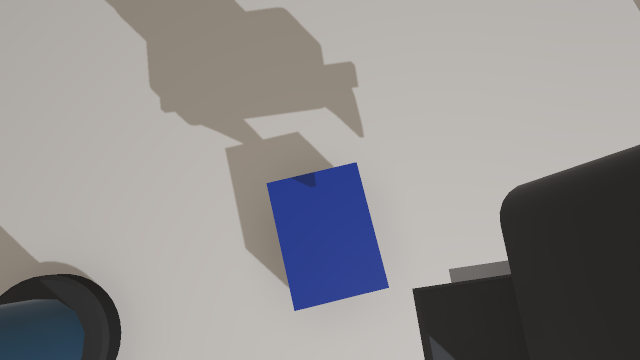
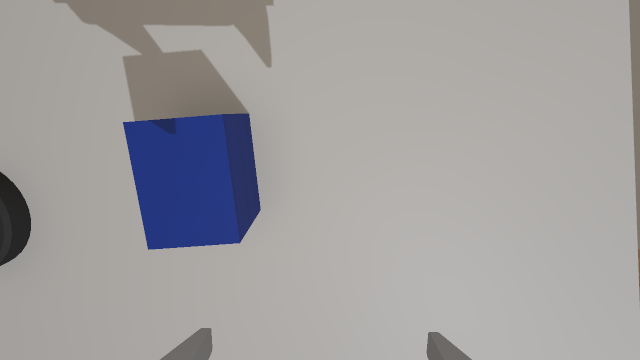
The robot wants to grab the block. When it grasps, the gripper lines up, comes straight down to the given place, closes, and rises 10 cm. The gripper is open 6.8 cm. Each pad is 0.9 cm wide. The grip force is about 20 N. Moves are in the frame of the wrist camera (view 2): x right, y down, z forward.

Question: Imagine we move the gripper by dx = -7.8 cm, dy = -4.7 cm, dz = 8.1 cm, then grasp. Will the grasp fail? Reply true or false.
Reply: true

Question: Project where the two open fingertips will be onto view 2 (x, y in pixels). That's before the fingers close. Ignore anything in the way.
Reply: [119, 186] and [240, 187]
